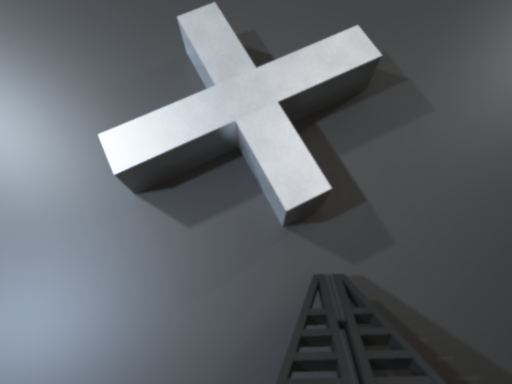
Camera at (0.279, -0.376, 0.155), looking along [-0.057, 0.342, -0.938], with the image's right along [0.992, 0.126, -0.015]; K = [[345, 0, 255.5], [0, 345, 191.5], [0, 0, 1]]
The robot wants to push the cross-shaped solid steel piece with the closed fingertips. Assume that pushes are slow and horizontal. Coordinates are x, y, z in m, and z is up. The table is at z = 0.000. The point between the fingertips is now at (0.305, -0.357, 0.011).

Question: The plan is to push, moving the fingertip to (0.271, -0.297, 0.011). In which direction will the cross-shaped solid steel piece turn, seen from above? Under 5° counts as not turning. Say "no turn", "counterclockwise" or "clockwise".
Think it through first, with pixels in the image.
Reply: The push goes from (328, 279) to (264, 141).
In the image, it goes mostly up.
The center of mass is at (247, 108).
The push's line passes through the center of mass.
Pushing up, through the center of mass, slides it with almost no turn.
Answer: no turn

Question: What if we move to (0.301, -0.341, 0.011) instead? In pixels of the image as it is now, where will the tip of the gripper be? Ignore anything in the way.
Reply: (322, 240)

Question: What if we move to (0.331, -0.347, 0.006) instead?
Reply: (389, 264)

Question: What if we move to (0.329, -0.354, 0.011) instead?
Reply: (388, 278)
